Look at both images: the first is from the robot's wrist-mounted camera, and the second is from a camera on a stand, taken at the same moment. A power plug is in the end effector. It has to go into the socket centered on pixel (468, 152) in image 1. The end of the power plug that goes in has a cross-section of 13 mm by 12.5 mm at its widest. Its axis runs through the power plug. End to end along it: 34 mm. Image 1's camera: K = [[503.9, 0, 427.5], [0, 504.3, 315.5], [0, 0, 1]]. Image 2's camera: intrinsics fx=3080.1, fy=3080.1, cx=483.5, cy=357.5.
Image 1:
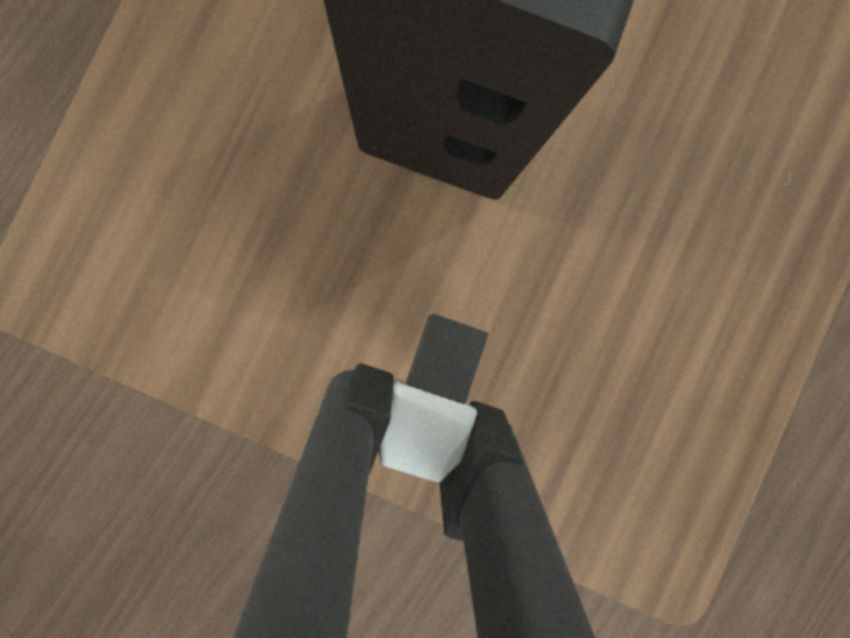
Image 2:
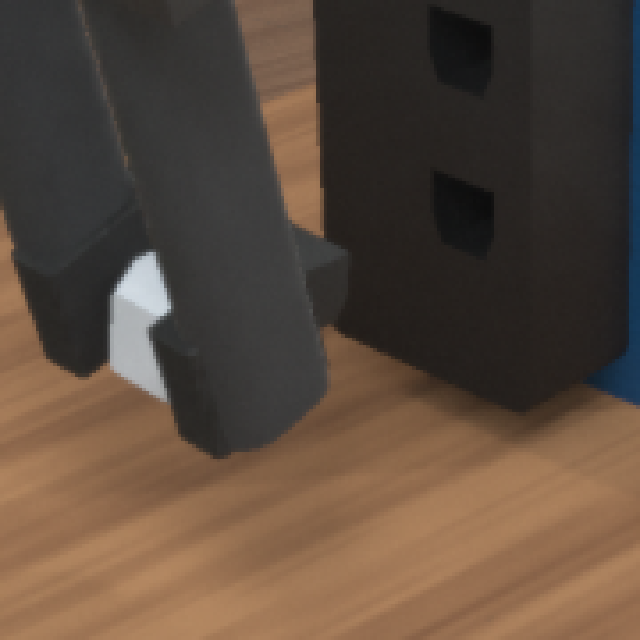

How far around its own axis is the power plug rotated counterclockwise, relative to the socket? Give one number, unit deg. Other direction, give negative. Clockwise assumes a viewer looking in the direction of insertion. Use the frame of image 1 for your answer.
-5
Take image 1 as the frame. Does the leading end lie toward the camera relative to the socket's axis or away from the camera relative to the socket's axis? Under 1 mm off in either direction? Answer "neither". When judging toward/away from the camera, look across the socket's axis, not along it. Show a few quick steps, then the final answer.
Image 1: leading end at [455, 323], socket at [468, 152]
Image 2: leading end at [316, 272], socket at [462, 216]
Let g be the gap along the axis, d the offset away from image 1's camera, and s the offset to the right in image 1
s ≈ 10.7 mm
In image 1 it looks 36.3 mm out along the axis: 0.94 g + 0.34 d - 0.01 s = 36.3
In image 2 it looks -2.4 mm across the axis (down is positive): 0.83 d + 0.55 s = -2.4
Solving: g = 42.3 mm, d = -10.0 mm
Answer: Toward
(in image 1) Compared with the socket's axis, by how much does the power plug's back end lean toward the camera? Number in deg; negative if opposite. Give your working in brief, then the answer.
Leading end at [455, 323]
30 mm back along its center line: [413, 448]
If it were straight, that would be at [413, 447]
The difference has a component of 1.7 px toward the camera
At about 1.03 px/mm, that's 1.7 / 1.03 = 1.7 mm
Its back end leans asin(1.7 / 30) = 3° that way, so its leading end points away from the camera
Answer: 3
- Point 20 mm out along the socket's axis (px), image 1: [442, 226]
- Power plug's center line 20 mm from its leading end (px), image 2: [217, 316]
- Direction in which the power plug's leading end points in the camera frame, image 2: [0.67, -0.33, 0.67]
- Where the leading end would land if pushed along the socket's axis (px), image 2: [509, 174]
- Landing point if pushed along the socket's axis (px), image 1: [514, 152]
